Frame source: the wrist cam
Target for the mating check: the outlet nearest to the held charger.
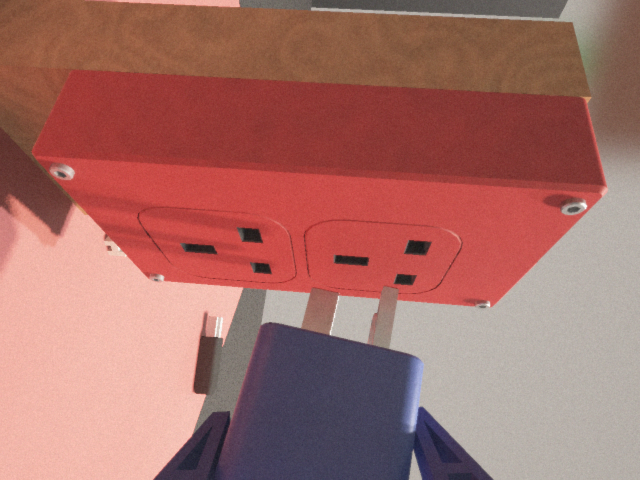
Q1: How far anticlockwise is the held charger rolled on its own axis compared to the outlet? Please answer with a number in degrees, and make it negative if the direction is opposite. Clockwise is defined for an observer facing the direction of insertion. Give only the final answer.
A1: -1
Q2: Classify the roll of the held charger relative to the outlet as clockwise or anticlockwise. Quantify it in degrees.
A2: 1° clockwise
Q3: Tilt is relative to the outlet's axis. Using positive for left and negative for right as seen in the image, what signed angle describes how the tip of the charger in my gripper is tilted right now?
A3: -8°
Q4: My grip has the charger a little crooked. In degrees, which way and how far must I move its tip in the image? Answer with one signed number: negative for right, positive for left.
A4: 8°
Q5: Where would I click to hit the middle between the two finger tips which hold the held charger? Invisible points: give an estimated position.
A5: (318, 417)
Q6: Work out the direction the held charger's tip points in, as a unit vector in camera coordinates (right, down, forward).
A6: [0.23, -0.86, 0.45]
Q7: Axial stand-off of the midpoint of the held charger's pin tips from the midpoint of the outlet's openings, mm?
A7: 10 mm
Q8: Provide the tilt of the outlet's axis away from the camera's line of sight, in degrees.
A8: 65
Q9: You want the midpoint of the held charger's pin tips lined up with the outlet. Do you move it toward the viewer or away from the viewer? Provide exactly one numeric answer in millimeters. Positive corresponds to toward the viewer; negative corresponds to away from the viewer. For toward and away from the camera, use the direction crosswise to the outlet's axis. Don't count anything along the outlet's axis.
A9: 3
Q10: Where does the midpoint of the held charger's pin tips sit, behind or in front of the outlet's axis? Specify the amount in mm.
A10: 3 mm behind
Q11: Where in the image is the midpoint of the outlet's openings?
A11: (377, 262)
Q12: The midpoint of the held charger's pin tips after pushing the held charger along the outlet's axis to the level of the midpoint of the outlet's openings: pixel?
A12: (353, 265)
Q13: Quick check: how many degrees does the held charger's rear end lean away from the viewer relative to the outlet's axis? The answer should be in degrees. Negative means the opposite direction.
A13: -1
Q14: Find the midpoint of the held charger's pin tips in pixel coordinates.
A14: (351, 297)
